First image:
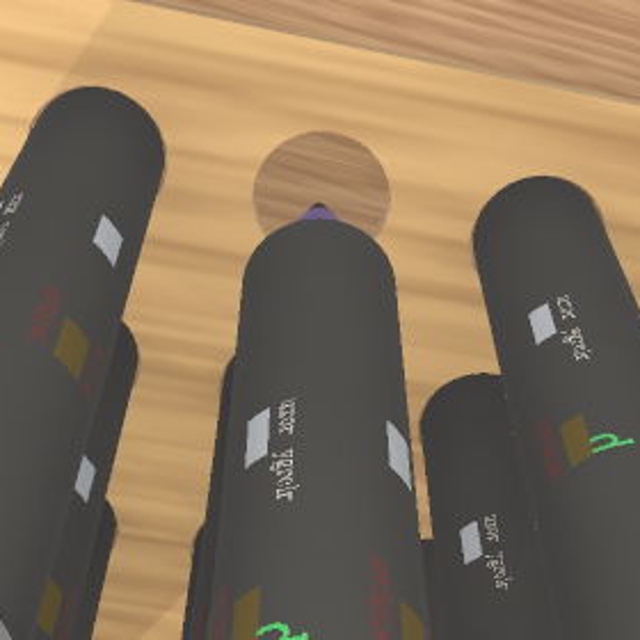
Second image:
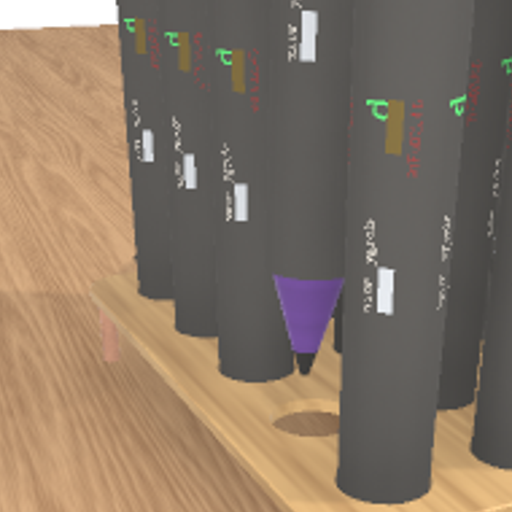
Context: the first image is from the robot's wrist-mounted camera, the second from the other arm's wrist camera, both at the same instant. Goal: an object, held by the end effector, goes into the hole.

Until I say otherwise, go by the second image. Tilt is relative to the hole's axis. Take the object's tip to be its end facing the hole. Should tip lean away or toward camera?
away
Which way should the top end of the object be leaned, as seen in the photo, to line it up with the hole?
Left
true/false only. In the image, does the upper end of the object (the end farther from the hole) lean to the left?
false
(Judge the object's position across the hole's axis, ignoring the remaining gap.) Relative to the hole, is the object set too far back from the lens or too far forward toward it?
Too far forward toward the lens, 2 mm.
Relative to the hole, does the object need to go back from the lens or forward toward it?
Back from the lens, 2 mm.
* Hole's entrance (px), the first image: (321, 199)
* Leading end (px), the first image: (318, 209)
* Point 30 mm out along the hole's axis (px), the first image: (320, 291)
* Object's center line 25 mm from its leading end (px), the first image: (318, 298)
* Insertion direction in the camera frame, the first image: [0.00, -0.58, 0.81]
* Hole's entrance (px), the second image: (313, 417)
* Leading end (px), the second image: (304, 374)
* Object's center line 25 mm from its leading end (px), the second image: (310, 256)
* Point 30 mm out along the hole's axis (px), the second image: (316, 283)
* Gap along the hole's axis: 11 mm
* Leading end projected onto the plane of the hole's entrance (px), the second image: (303, 421)
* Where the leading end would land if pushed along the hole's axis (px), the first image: (319, 179)
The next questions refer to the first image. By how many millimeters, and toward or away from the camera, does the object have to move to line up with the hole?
3 mm away from the camera.
